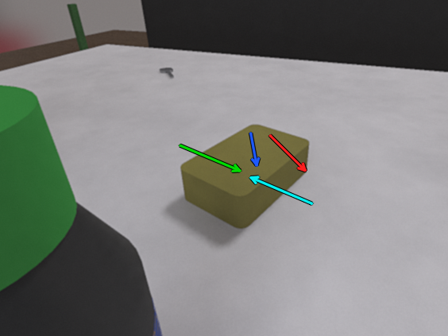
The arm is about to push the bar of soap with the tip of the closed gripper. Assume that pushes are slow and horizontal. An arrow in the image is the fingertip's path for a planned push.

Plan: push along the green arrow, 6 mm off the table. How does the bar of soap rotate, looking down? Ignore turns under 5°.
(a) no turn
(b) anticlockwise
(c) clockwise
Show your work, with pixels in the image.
The push goes from [180, 145] to [239, 170].
In the image, it goes mostly right.
The center of mass is at [249, 168]. Projected to the push's height, it's at [249, 175].
The push's line passes through the center of mass.
Pushing right, through the center of mass, slides it with almost no turn.
Answer: a
